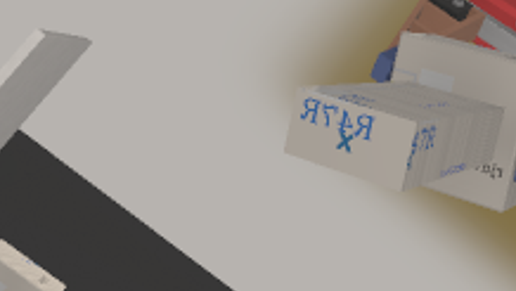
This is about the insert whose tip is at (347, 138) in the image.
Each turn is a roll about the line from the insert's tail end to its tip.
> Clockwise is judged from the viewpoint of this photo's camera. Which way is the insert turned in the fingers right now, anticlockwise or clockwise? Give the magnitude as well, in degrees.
anticlockwise, 19°
